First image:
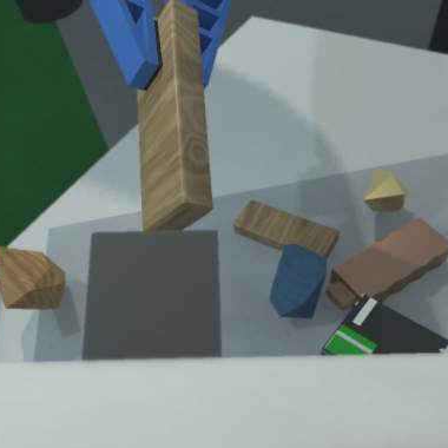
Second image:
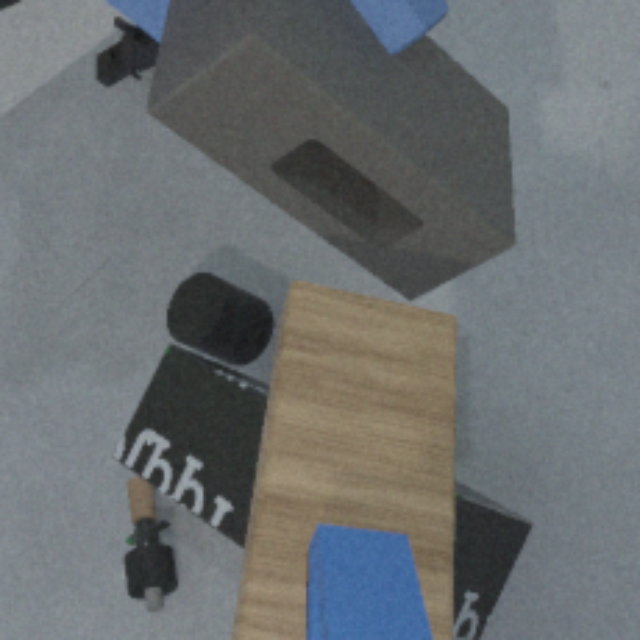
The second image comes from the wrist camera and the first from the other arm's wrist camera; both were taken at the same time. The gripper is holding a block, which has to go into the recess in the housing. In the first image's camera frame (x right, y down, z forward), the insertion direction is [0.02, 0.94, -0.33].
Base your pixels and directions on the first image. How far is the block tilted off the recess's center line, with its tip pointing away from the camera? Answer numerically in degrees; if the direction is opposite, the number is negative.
5
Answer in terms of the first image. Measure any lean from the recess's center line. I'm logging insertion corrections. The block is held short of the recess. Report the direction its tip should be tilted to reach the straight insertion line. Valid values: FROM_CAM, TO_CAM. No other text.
TO_CAM
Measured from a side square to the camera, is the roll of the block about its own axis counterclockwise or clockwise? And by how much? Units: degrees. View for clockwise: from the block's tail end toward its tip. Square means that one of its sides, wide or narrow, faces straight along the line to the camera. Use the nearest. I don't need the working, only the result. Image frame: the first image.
30° counterclockwise
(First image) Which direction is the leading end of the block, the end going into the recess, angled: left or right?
right
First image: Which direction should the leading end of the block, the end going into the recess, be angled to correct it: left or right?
left
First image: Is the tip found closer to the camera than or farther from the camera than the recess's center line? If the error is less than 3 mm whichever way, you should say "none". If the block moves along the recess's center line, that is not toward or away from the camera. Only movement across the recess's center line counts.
Farther
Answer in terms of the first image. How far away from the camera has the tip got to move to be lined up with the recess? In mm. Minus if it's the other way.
-5
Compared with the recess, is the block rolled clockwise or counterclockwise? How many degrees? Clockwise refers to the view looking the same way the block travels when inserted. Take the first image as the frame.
33° counterclockwise
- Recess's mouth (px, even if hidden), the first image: (173, 286)
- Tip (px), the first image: (176, 225)
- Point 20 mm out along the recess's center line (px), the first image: (174, 206)
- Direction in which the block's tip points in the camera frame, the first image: [0.07, 0.97, -0.23]
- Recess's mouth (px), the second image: (348, 196)
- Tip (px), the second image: (369, 314)
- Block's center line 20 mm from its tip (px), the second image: (358, 433)
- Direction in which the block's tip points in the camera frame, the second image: [0.06, -0.69, 0.73]
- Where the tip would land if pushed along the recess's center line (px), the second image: (373, 215)
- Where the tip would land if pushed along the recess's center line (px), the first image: (175, 293)
